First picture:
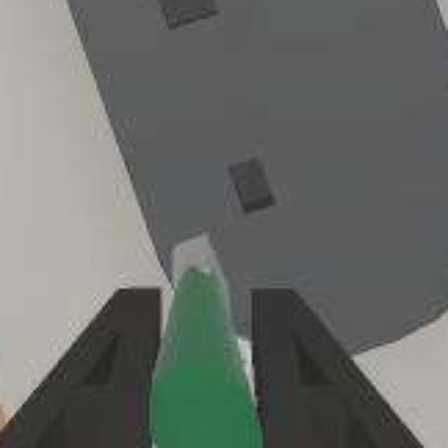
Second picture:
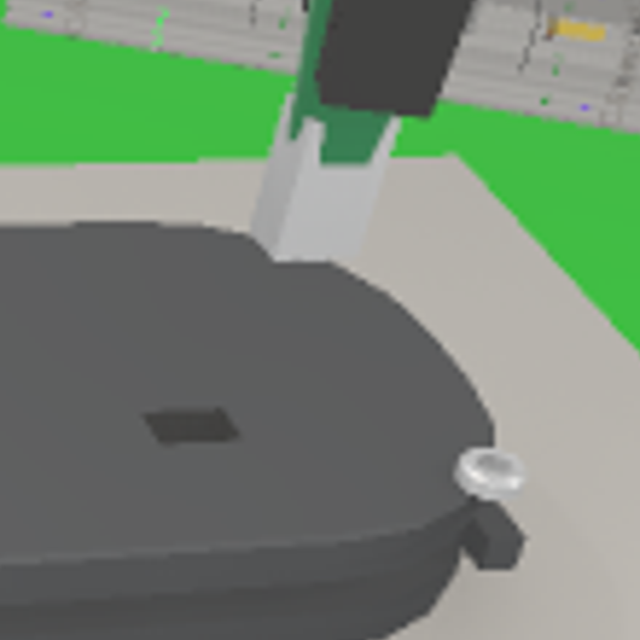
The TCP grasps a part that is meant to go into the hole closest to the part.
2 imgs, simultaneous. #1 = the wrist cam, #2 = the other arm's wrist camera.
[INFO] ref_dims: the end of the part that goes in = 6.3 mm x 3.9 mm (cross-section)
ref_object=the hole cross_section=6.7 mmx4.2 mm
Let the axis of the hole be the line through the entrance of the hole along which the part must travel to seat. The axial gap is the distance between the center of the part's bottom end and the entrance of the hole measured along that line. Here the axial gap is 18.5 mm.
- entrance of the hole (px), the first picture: [251, 185]
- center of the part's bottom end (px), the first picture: [200, 264]
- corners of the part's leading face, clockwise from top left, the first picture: [173, 245], [206, 232], [227, 283], [195, 297]
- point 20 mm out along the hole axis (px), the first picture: [260, 242]
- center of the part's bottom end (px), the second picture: [302, 245]
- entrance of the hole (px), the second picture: [191, 426]
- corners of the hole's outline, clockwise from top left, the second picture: [140, 412], [222, 408], [244, 439], [160, 444]
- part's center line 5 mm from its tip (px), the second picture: [323, 175]
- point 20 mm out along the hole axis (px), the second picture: [257, 172]
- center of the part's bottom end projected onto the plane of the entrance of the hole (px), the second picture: [237, 481]
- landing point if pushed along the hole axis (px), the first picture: [200, 208]
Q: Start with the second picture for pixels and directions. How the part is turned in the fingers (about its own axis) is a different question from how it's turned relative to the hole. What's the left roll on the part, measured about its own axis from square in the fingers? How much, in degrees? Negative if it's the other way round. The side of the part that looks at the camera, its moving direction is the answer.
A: -22
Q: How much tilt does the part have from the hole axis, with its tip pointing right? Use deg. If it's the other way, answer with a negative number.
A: -1
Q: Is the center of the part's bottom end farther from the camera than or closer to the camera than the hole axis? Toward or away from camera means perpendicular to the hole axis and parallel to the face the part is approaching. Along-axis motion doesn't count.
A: closer
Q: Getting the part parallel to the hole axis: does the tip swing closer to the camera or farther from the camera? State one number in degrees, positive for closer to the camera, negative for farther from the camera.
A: -1
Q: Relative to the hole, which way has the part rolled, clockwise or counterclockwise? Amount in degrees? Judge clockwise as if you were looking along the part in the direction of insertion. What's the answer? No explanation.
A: counterclockwise, 3°
